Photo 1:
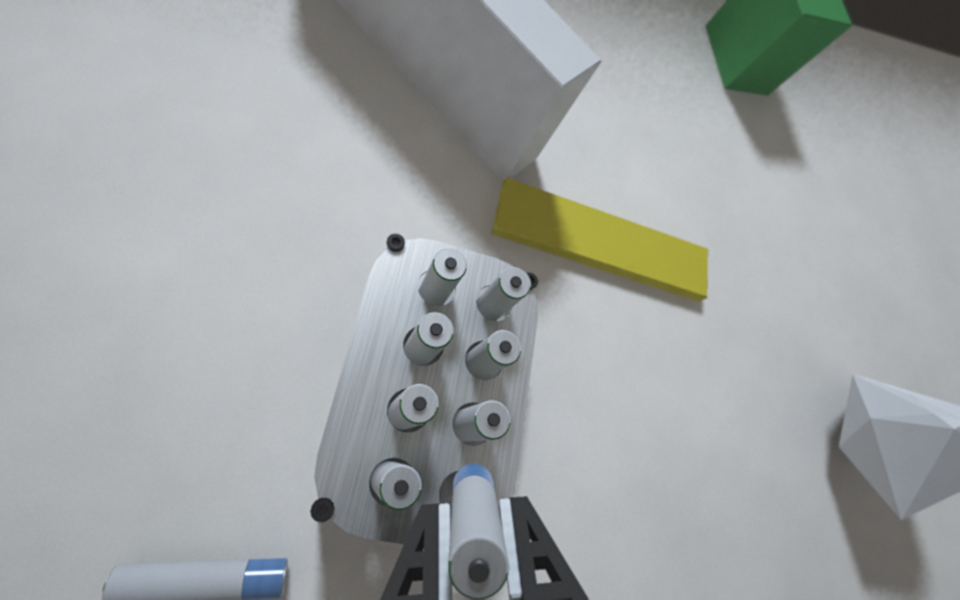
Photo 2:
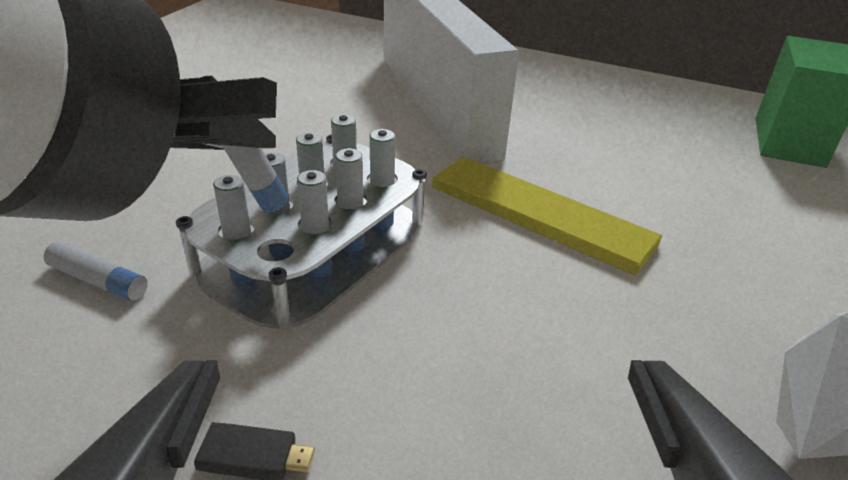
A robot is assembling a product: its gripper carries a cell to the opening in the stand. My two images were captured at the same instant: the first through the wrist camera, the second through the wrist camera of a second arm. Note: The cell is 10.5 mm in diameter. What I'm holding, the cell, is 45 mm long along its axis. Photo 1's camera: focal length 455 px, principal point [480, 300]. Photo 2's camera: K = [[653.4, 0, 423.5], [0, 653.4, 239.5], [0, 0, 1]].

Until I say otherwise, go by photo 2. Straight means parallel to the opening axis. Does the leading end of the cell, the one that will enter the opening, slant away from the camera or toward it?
away
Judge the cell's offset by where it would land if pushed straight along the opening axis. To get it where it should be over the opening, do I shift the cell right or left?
left
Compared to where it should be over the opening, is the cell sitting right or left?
right
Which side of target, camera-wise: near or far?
Far.
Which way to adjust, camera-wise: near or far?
Near.
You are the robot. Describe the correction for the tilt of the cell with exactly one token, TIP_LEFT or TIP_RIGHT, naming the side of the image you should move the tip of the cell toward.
TIP_LEFT
